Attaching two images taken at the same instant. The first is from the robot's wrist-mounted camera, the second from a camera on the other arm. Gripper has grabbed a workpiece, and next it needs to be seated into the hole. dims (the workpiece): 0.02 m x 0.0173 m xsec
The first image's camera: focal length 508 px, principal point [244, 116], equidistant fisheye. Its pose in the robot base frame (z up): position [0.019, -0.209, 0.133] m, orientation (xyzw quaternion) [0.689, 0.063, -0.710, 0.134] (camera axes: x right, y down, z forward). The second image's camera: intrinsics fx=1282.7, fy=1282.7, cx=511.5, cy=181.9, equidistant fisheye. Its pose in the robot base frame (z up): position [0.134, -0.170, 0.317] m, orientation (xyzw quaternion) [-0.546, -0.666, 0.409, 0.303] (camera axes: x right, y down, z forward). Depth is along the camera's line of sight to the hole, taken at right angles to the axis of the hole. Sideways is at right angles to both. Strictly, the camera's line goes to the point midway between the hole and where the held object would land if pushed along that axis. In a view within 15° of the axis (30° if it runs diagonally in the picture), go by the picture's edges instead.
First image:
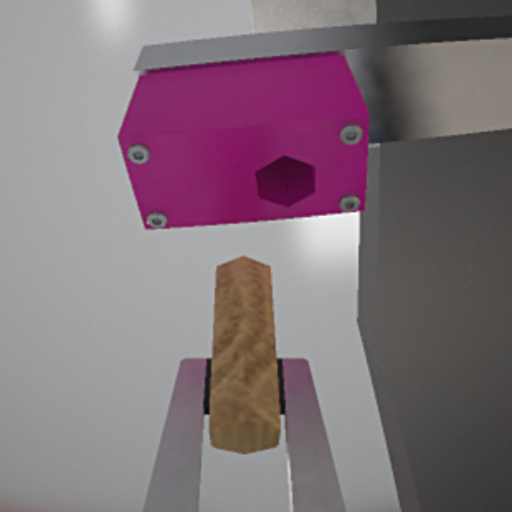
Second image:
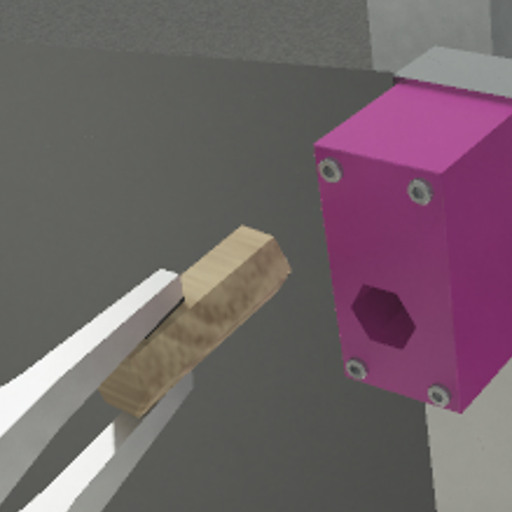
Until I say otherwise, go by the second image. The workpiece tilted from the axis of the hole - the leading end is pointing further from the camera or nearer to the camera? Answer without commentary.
Further
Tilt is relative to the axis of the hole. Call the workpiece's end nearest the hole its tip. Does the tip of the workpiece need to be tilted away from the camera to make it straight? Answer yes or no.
no
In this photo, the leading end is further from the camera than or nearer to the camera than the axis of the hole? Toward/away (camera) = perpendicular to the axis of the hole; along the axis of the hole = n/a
Further
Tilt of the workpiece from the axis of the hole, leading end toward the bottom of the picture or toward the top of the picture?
Up
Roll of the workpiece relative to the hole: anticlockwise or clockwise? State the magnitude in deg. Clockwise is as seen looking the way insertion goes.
Clockwise, 6 degrees
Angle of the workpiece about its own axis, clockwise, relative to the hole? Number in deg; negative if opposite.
6
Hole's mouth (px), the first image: [286, 182]
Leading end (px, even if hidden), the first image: [243, 274]
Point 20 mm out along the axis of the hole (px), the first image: [291, 228]
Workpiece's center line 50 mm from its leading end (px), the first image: [244, 410]
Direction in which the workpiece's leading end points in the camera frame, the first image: [-0.01, -0.48, 0.87]
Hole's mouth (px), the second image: [383, 317]
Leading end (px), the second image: [262, 256]
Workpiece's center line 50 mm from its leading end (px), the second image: [140, 361]
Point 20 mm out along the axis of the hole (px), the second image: [339, 358]
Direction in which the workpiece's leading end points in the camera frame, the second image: [0.43, -0.45, 0.78]
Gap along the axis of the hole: 10 mm
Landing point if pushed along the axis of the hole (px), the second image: [284, 239]
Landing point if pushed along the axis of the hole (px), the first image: [243, 253]
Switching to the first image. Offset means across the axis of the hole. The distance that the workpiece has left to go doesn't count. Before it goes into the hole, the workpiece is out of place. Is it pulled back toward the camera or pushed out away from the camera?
Pushed out
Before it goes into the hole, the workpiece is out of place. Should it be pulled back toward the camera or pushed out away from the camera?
Pulled back
